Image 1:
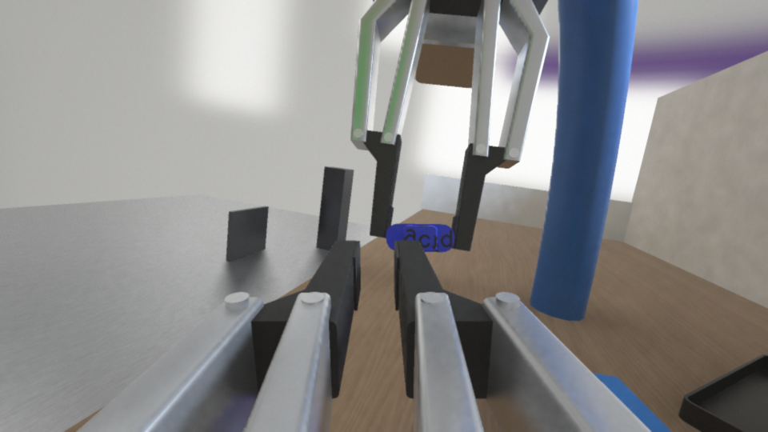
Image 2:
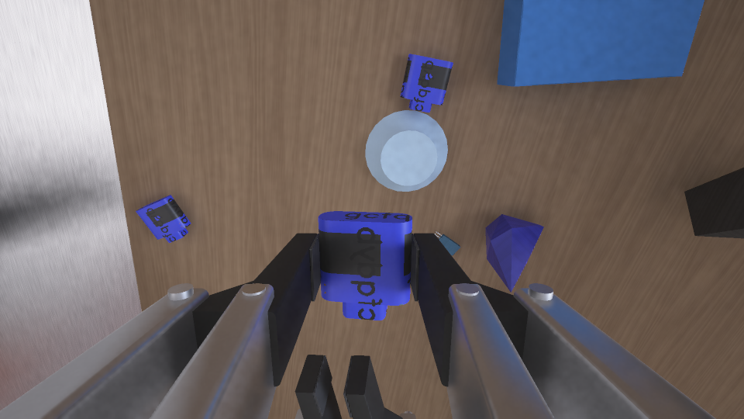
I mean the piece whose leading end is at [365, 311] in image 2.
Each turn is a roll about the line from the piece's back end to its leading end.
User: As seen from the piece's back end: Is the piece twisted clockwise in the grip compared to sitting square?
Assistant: Yes
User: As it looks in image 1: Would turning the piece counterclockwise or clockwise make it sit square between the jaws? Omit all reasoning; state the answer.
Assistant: Clockwise
